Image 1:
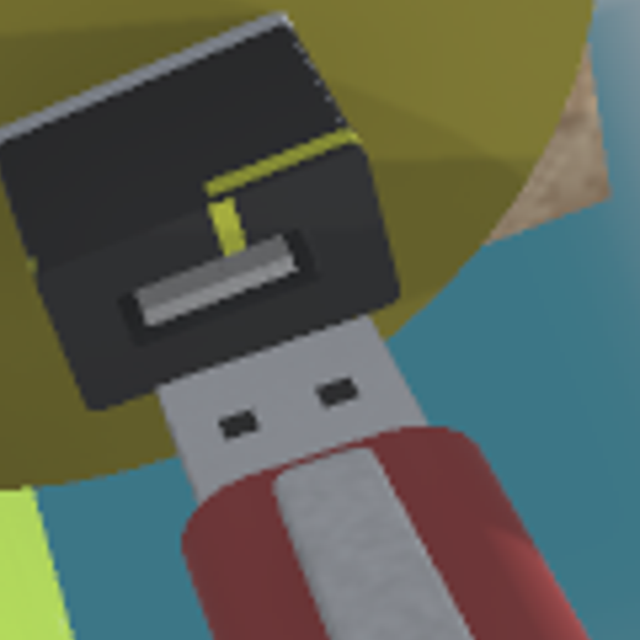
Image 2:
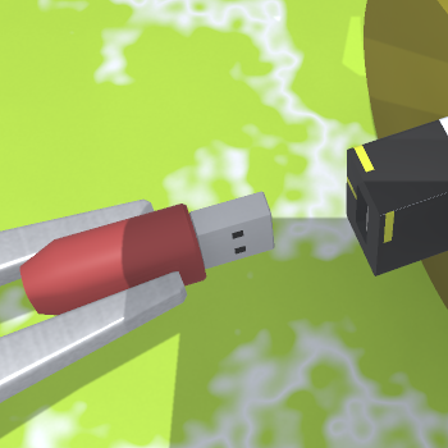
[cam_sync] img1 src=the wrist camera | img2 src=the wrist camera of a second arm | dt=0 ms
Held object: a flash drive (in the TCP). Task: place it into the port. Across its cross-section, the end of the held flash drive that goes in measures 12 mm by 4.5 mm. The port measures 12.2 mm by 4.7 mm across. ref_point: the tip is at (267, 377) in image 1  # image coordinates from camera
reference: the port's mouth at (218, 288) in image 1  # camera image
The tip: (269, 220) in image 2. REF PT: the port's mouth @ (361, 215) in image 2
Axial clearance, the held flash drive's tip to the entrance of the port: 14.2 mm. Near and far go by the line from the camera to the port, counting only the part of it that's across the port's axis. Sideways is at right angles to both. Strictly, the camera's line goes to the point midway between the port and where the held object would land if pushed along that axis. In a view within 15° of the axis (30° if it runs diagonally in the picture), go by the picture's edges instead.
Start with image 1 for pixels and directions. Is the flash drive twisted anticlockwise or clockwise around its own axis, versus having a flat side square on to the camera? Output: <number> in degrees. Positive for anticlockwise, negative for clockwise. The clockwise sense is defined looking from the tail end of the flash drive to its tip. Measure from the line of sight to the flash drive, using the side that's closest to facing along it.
-6.7
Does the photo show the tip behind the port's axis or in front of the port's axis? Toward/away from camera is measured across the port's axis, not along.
In front
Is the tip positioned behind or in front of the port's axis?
In front
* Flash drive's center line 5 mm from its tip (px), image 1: (291, 430)
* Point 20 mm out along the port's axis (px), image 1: (309, 495)
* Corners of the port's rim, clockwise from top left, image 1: (115, 298), (307, 224), (323, 278), (134, 349)
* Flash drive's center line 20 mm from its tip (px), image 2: (147, 256)
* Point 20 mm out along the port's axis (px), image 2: (244, 255)
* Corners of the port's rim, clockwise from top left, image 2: (356, 183), (368, 207), (366, 245), (355, 222)
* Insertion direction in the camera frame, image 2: [0.93, -0.32, 0.19]
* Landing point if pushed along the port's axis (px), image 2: (351, 192)
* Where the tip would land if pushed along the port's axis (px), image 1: (204, 237)
